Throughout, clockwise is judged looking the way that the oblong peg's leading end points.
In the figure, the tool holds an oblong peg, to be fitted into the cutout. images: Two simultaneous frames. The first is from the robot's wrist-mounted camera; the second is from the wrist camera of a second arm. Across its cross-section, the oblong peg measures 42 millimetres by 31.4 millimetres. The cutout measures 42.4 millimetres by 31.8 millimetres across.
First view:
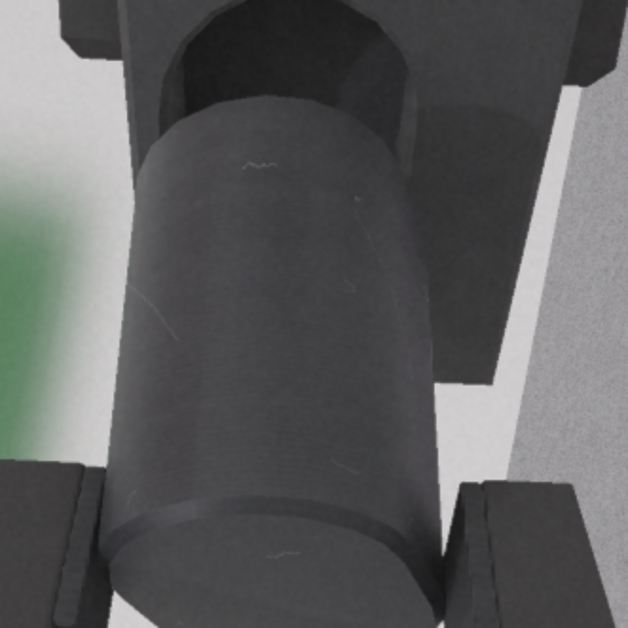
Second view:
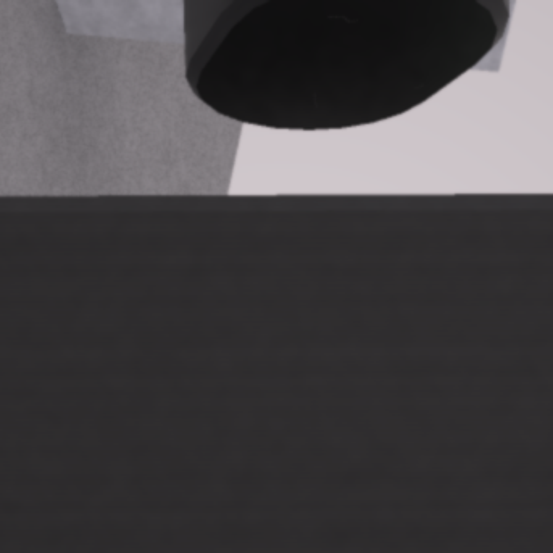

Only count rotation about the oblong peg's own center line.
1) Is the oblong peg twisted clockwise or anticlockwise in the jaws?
Anticlockwise
